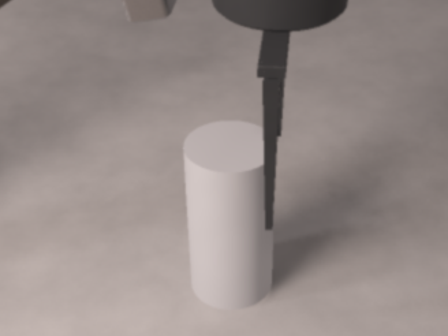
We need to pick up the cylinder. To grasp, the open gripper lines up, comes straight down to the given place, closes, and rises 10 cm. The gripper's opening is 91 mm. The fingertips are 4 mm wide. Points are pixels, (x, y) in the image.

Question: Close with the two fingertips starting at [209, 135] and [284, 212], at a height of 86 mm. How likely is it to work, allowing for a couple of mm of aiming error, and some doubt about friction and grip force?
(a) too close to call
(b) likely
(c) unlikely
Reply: a
